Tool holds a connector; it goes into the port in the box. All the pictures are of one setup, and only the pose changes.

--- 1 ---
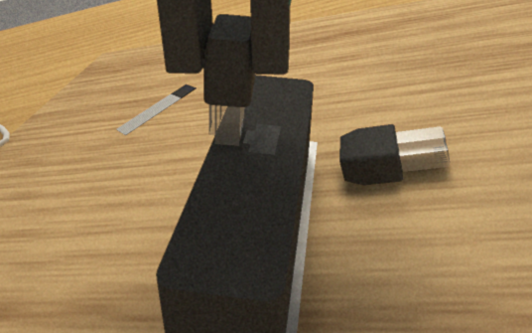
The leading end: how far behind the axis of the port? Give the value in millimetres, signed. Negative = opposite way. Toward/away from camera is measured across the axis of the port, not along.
2.9
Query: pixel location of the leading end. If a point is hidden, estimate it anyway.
(230, 131)

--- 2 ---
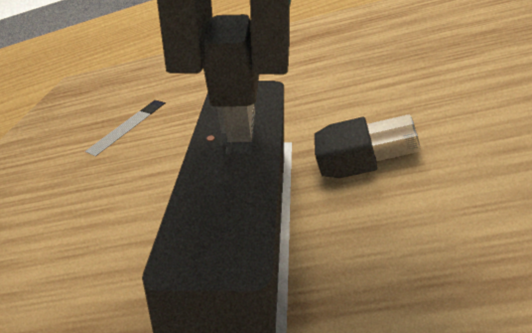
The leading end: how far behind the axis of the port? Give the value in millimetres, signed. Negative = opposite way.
2.2
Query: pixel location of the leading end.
(241, 127)

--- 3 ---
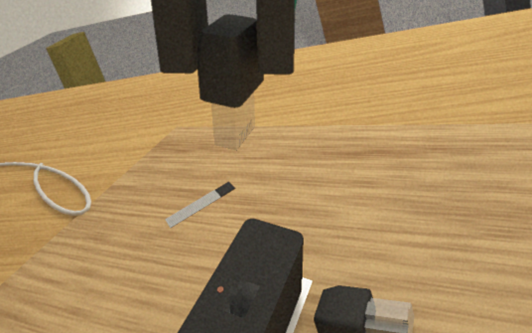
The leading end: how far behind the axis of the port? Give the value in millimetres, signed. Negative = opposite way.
0.1
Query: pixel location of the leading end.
(235, 136)

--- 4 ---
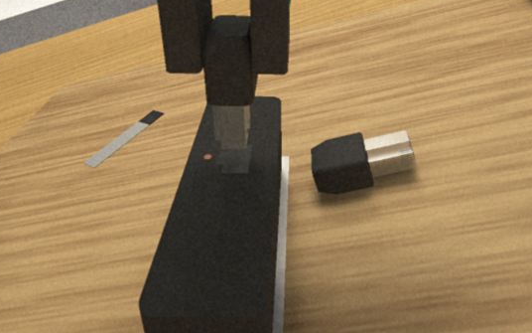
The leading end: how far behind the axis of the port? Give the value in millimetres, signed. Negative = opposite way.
0.0
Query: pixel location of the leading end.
(236, 135)

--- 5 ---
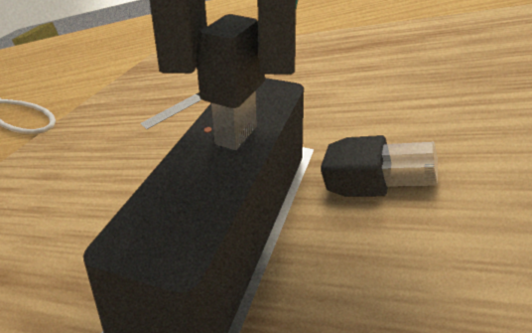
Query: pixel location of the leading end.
(236, 135)

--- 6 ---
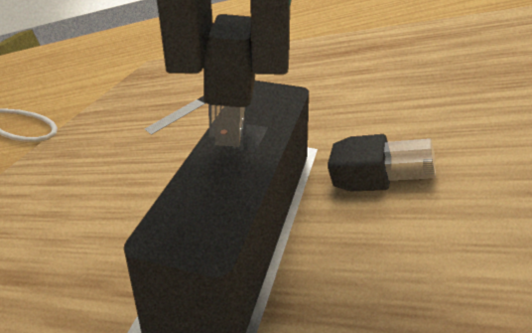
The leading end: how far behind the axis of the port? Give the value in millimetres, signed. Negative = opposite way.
-5.7
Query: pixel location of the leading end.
(229, 132)

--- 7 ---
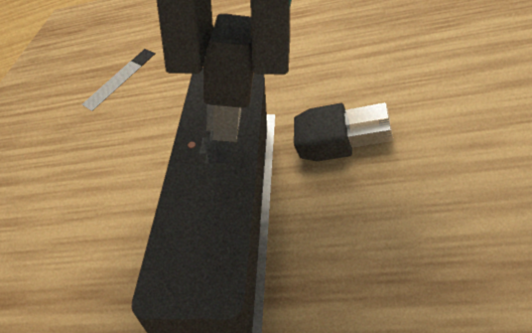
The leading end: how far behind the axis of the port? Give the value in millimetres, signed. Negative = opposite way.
-0.8
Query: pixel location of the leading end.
(227, 126)

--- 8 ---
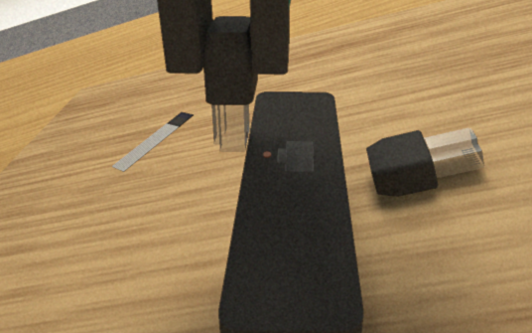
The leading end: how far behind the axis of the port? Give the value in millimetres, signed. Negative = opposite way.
7.1
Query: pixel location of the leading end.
(235, 140)
